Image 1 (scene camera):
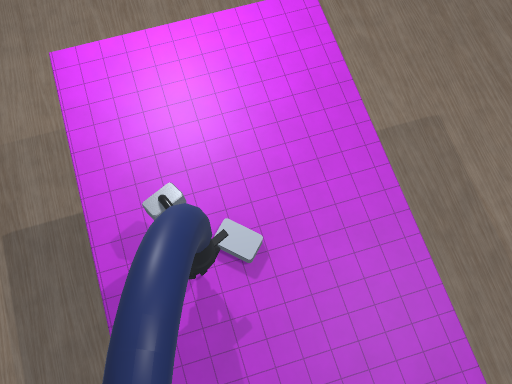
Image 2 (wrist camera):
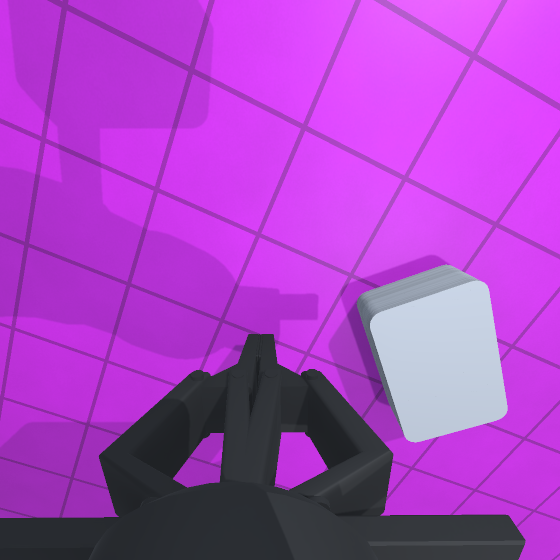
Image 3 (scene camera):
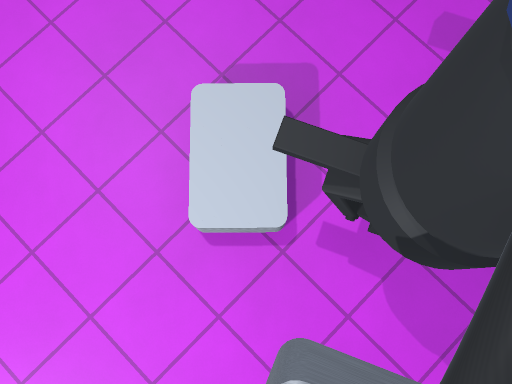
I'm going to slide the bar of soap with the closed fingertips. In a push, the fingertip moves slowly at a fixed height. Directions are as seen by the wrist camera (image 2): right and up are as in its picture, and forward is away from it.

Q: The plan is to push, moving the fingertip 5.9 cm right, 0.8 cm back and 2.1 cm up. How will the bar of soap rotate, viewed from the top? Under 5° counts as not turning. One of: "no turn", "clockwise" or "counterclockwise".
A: clockwise

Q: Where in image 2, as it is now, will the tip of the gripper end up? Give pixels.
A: (388, 311)

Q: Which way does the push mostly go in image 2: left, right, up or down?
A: right

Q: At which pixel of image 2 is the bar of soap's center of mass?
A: (430, 355)

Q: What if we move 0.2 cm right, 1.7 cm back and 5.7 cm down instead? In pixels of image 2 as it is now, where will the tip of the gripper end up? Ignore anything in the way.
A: (264, 495)

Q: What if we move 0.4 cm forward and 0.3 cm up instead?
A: (262, 345)
